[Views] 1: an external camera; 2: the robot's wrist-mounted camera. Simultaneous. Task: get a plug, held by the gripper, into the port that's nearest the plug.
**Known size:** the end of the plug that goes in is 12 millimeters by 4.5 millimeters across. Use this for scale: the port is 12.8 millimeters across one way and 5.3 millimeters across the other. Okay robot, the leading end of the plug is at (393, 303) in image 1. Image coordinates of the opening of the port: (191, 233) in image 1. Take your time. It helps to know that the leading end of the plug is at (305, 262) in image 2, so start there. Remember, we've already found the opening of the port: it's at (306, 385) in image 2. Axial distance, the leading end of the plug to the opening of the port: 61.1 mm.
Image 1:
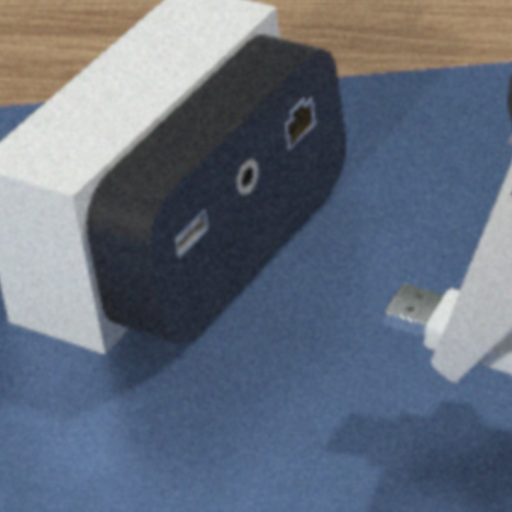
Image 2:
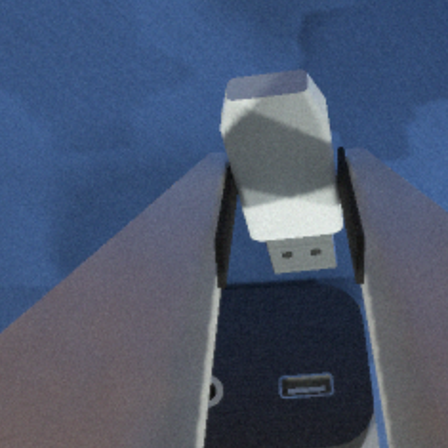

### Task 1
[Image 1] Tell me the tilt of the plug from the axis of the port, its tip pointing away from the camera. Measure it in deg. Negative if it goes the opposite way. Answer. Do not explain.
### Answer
-10
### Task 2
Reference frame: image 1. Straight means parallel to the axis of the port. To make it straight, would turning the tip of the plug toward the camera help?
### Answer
No
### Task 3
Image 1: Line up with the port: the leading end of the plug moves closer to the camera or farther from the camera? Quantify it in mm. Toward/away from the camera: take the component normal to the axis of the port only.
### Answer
Closer, 2 mm
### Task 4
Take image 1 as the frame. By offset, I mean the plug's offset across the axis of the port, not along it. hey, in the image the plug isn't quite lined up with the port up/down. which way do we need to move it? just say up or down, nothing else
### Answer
up
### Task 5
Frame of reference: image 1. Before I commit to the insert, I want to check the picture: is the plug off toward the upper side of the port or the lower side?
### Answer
It's off toward the lower side in the picture.
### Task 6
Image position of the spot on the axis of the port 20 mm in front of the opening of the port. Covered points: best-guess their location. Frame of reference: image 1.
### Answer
(255, 252)
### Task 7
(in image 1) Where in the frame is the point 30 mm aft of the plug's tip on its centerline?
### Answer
(504, 338)
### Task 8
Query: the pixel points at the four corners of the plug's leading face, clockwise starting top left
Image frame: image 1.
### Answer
(403, 282), (402, 295), (383, 324), (383, 310)
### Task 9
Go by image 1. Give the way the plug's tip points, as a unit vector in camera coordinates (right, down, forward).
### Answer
[-0.93, -0.24, 0.28]
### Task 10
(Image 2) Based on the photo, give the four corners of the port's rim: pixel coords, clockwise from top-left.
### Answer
(281, 378), (330, 374), (331, 393), (282, 396)
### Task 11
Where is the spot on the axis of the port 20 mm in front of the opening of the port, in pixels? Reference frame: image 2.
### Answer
(306, 357)
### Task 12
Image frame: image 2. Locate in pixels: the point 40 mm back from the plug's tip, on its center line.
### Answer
(271, 106)
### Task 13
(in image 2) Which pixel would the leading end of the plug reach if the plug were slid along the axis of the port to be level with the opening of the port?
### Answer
(304, 374)
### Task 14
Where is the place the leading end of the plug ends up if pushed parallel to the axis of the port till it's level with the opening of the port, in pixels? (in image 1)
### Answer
(193, 242)
